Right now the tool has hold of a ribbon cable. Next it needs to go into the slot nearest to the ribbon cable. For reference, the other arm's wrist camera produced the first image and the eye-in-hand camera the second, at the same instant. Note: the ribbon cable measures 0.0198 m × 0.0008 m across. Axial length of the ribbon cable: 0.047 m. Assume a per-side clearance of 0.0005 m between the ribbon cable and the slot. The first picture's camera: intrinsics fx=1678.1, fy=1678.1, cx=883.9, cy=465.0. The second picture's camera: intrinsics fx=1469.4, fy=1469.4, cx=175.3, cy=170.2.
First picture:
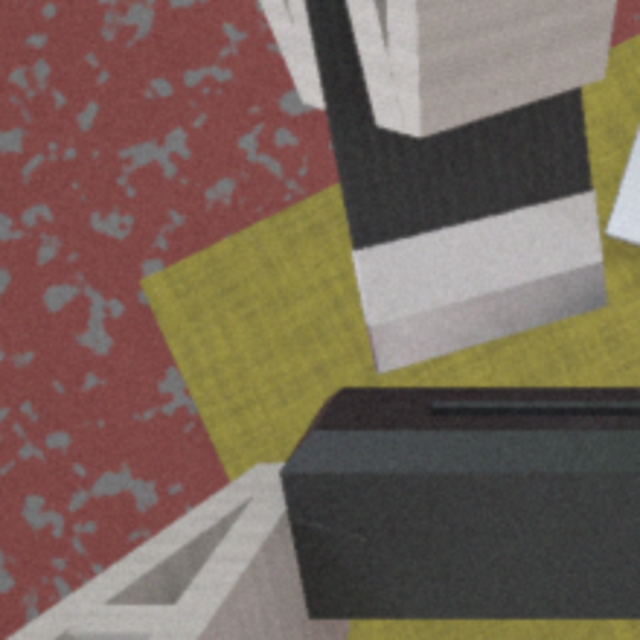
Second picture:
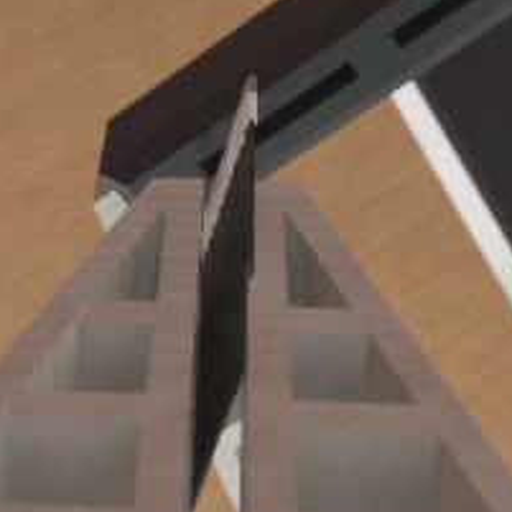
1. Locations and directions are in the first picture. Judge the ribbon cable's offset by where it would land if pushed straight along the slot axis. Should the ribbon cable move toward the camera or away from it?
toward
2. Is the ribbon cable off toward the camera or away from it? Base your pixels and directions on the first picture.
away
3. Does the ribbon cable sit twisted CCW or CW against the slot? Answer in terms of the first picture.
It sits twisted 36° CCW.
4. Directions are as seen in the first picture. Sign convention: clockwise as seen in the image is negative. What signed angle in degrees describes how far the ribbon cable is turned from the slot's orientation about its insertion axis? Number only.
36
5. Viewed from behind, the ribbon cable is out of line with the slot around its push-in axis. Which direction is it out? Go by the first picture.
Counterclockwise
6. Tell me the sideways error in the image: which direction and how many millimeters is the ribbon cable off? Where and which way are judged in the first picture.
Left, 4.4 mm
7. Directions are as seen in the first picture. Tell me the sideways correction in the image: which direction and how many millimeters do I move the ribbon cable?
Right, 4.4 mm
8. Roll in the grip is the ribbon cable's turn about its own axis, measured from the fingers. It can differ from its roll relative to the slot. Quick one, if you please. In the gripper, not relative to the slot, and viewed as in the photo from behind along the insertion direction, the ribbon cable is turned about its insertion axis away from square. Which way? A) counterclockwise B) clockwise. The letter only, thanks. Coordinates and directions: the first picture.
B
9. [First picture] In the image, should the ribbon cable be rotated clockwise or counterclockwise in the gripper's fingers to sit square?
counterclockwise
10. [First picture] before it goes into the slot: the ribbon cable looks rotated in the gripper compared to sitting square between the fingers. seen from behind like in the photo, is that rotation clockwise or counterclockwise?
clockwise
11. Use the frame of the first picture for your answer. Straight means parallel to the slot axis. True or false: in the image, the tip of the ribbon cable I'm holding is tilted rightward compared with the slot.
True
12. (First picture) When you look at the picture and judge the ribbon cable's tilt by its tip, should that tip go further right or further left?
The tip should go further left.
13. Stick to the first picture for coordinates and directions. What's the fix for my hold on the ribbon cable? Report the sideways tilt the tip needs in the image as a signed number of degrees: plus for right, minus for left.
-2°
